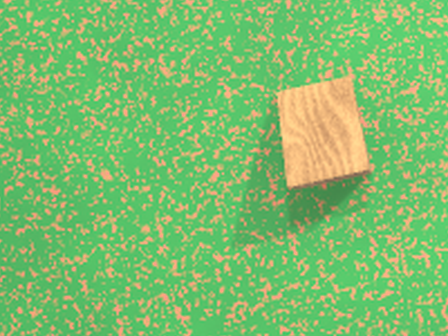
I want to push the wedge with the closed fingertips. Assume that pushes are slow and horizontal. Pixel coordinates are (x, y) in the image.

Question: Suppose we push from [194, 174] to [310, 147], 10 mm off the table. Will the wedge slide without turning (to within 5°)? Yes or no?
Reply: Yes
